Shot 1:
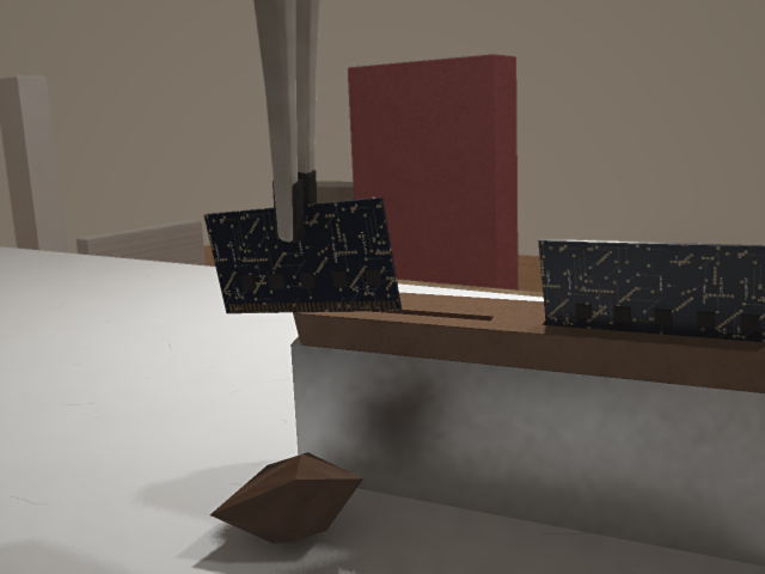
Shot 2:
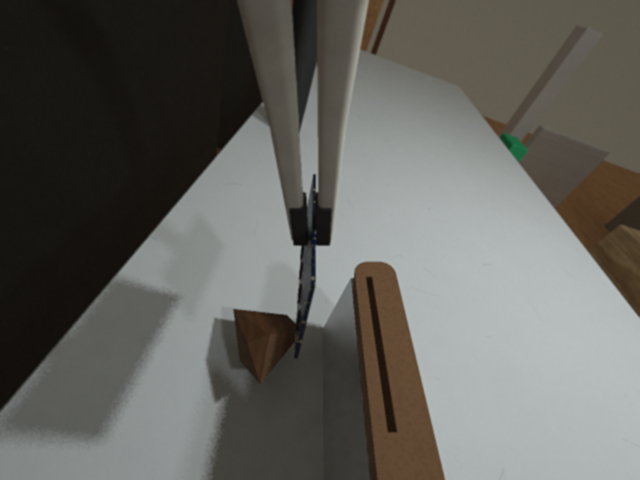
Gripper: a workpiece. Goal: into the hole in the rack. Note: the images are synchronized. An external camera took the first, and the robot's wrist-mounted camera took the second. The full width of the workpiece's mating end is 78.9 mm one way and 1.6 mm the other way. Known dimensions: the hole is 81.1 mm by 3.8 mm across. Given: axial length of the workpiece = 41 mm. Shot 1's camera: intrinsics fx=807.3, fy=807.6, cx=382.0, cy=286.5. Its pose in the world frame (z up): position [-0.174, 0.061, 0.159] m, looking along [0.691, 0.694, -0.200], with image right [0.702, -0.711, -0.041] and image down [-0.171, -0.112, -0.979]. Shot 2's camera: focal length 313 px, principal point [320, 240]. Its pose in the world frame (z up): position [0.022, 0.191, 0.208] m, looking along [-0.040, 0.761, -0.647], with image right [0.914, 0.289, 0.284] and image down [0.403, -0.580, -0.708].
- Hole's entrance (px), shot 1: [399, 311]
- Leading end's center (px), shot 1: [308, 312]
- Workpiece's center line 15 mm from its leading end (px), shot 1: [301, 274]
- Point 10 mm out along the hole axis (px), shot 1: [395, 290]
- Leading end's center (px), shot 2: [300, 285]
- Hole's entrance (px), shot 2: [378, 339]
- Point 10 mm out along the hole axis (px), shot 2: [381, 327]
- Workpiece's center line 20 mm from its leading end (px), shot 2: [306, 254]
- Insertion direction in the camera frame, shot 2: [0.00, 0.74, 0.67]
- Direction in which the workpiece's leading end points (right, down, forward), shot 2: [-0.18, 0.78, 0.59]
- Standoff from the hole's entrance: 20.1 mm
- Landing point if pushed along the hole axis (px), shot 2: [301, 309]
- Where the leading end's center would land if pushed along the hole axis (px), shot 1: [319, 356]
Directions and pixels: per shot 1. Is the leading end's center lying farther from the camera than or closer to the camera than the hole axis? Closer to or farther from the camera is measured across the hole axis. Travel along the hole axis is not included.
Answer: Closer
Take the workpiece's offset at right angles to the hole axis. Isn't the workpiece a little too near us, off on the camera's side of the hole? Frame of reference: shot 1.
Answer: Yes
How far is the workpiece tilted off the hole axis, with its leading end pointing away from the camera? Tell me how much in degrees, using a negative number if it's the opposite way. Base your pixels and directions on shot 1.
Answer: -12
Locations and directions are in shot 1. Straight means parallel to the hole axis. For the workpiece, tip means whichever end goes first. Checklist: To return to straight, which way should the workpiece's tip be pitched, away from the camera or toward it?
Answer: The tip should be pitched 12° away from the camera.
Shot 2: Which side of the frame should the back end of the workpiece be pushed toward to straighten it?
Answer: Left
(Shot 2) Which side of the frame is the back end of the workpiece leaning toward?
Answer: Right
